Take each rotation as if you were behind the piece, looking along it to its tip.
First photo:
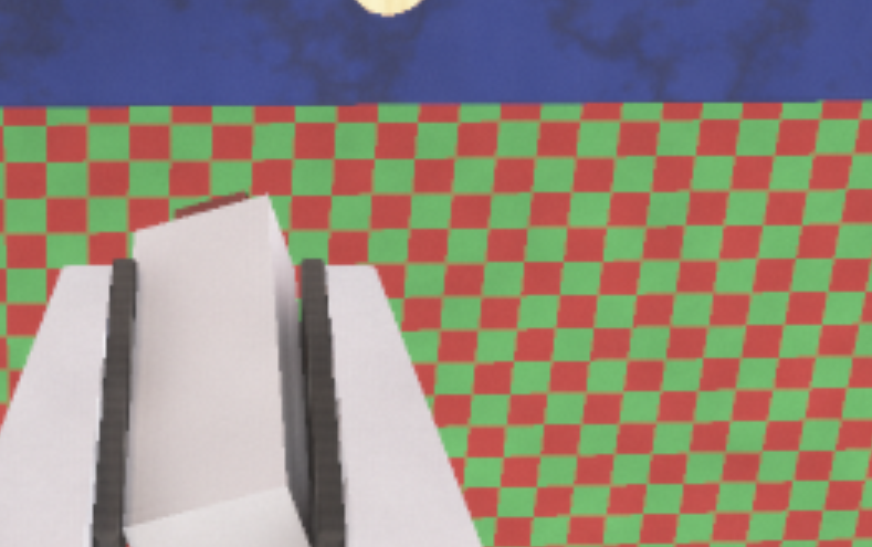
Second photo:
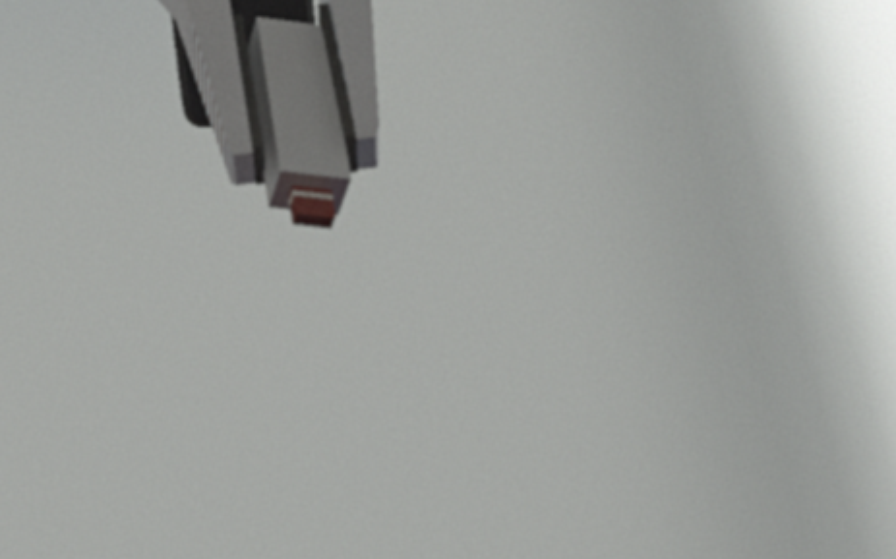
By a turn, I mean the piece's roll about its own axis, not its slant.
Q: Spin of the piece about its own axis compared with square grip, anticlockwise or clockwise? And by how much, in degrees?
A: Anticlockwise, 18 deg
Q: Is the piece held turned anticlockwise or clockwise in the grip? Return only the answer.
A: Anticlockwise
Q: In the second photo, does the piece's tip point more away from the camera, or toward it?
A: Toward
